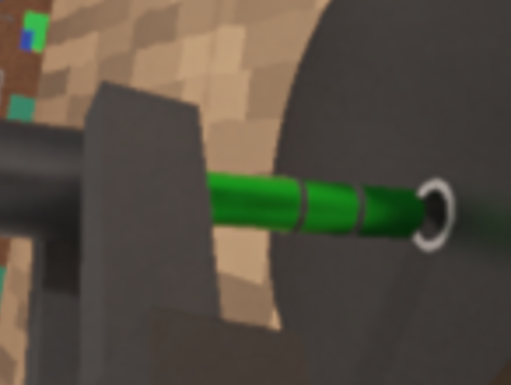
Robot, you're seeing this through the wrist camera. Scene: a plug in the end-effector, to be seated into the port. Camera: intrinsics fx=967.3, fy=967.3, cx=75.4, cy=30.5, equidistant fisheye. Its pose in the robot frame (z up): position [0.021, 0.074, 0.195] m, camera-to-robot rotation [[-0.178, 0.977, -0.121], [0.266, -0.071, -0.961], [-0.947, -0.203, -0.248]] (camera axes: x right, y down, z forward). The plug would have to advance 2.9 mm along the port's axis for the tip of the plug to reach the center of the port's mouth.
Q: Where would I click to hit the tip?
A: (416, 214)
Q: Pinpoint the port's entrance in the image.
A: (432, 214)
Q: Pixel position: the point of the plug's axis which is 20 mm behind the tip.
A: (269, 203)
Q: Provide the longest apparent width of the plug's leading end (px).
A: 36
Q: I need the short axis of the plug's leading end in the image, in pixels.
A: 18
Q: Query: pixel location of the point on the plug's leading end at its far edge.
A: (407, 213)
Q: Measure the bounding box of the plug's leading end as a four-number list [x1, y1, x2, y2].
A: [406, 196, 425, 232]
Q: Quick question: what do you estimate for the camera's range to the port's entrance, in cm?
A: 12.4 cm
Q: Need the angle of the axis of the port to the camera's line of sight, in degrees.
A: 53
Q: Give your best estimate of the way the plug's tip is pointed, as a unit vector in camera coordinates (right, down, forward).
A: [0.97, 0.13, 0.18]
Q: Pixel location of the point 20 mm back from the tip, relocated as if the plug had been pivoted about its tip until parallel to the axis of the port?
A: (276, 193)
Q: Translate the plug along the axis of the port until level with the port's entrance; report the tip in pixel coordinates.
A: (434, 217)
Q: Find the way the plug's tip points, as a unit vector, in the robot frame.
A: [-0.07, 0.07, -1.00]
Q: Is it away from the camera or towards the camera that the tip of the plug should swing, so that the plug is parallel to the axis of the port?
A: Away
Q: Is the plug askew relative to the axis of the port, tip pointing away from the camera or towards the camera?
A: Towards
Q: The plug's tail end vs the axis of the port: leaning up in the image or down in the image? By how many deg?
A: 4° down
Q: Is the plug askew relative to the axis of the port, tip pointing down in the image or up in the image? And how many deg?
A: 4° up
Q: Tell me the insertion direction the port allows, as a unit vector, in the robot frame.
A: [0.00, 0.00, -1.00]
